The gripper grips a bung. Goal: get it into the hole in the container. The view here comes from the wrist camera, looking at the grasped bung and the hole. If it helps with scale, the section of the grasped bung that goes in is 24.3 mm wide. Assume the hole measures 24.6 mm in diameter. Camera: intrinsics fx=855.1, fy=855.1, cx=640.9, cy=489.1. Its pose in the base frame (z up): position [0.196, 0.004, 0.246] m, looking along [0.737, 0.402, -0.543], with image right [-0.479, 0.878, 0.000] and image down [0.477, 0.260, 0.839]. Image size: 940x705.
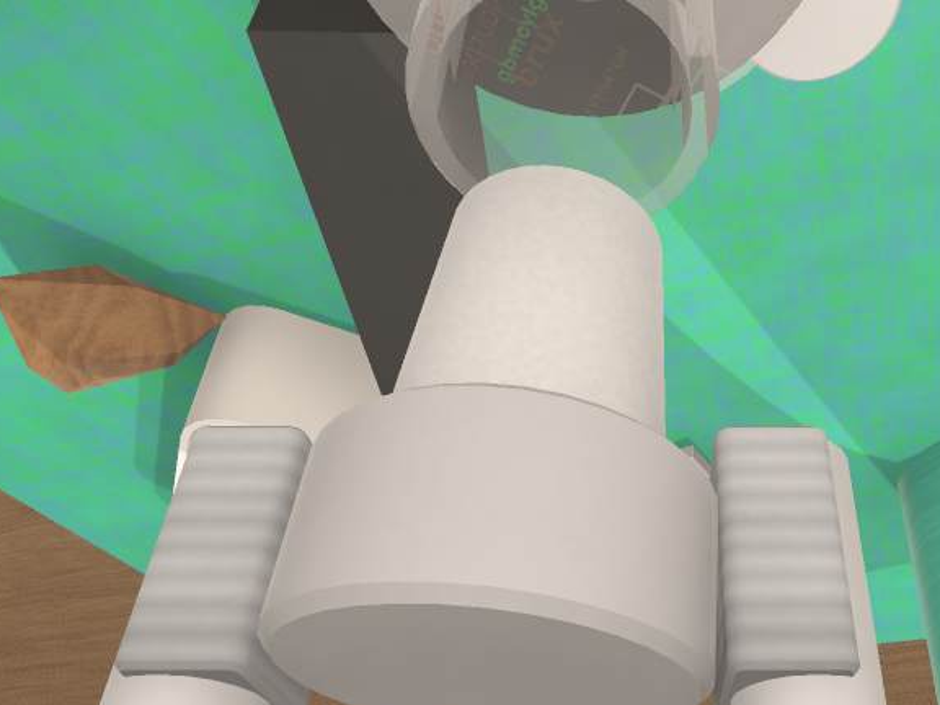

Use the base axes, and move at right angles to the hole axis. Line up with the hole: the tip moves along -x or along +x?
-x

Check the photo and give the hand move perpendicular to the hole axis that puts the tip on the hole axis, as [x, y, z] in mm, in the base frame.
[-9.9, -4.1, 0.0]

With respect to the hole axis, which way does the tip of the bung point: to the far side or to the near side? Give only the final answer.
near side

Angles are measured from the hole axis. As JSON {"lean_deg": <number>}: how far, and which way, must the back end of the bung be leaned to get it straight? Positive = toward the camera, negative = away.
{"lean_deg": 4}

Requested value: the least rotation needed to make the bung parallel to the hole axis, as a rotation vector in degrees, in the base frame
[-2, -5, 0]

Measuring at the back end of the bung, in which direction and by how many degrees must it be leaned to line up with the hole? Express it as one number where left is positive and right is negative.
-3°

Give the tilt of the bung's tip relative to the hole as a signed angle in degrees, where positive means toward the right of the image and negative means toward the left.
+3°

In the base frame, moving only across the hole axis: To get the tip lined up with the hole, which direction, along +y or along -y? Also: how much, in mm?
4 mm -y

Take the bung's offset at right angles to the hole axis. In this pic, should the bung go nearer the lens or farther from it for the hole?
Nearer

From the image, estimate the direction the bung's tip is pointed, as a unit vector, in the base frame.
[-0.08, 0.03, -1.00]

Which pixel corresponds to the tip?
x=557, y=251

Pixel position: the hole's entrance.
x=564, y=113

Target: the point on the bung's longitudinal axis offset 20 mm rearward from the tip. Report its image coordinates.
x=532, y=413

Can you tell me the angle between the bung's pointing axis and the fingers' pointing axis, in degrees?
5

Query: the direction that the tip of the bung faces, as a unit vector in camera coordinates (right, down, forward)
[0.07, -0.87, 0.49]

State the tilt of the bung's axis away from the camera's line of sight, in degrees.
46

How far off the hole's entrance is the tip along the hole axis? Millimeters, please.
7 mm

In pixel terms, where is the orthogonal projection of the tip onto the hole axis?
x=560, y=160

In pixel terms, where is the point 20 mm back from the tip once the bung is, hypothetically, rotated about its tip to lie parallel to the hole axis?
x=545, y=406

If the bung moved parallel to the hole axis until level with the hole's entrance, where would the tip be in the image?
x=561, y=205

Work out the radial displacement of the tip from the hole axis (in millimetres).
11
